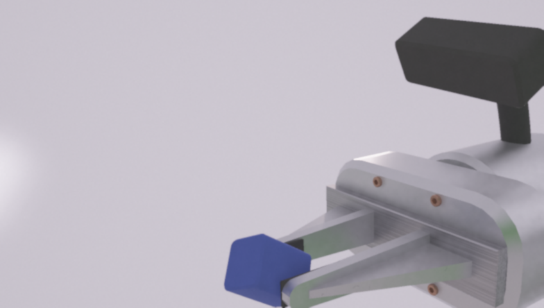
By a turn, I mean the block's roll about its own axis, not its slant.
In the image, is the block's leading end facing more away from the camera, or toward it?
toward
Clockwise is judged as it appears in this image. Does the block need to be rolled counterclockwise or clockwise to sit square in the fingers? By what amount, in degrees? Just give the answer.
clockwise, 28°
